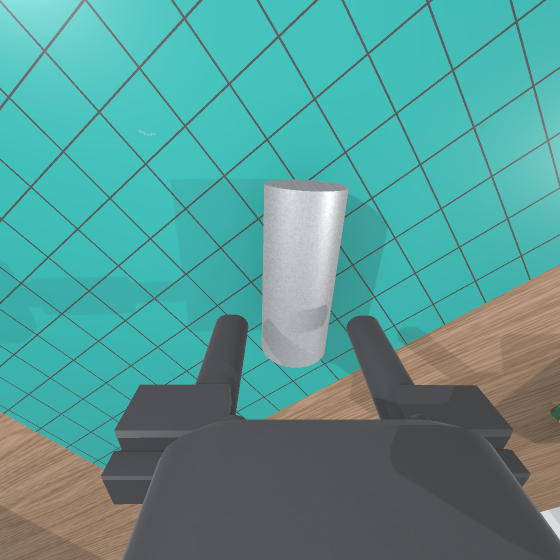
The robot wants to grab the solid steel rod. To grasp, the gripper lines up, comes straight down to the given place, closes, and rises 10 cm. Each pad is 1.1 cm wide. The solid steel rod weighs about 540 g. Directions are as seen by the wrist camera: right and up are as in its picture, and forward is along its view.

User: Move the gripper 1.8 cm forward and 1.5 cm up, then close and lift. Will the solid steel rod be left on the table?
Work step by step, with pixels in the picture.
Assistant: Open fingertips: (253, 287) and (337, 288)
Their height above the table: 1.4 cm
Way in: clear.
The fingers overlap it by 1.9 cm from their tips.
Width at the pads: 3.2 cm
Once gripped, the pads press on it head-on.
Weight: about 540 g
Center of mass: (298, 275), 0.7 cm horizontally from the middle of where it's gripped
The pads can hold that.
Answer: No.

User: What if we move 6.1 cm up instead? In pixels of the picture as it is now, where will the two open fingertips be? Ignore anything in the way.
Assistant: (248, 175) and (345, 177)

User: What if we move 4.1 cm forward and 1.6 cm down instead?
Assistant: (257, 340) and (328, 341)

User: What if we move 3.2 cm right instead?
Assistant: (327, 324) and (423, 324)
